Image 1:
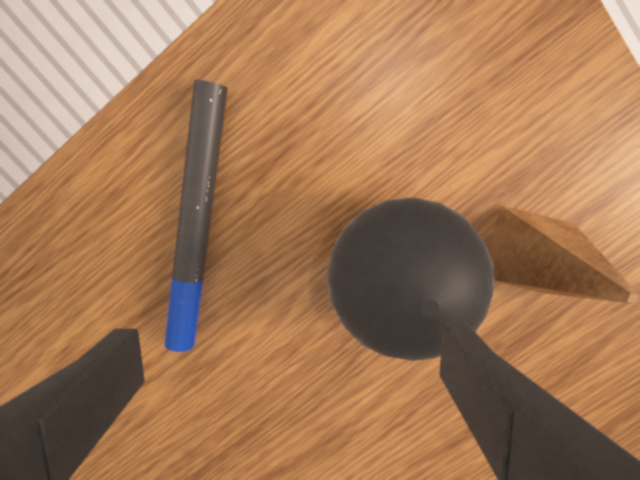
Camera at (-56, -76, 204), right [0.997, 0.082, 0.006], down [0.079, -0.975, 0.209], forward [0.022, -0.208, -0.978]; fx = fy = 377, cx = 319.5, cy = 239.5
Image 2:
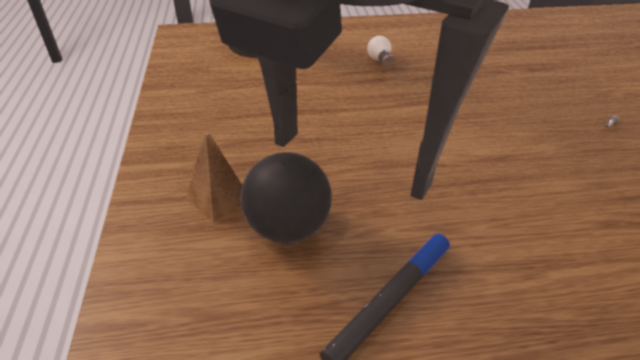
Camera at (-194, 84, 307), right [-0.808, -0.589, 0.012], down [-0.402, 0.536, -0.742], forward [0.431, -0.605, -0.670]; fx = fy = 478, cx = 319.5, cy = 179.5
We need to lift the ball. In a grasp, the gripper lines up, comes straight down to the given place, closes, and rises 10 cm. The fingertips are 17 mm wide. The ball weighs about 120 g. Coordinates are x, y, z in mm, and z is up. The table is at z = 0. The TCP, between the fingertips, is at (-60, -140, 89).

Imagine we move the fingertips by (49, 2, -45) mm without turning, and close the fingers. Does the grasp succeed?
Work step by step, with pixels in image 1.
Open fingertips: (298, 309) and (517, 304)
Their height above the table: 44 mm
Way in: clear.
The fingers overlap it by 29 mm from their tips.
Width at the pads: 70 mm
Once gripped, the pads press on it about 15° from head-on.
Weight: about 120 g
Center of mass: (406, 277), 12 mm horizontally from the middle of where it's gripped
The pads can hold that.
Answer: Yes.
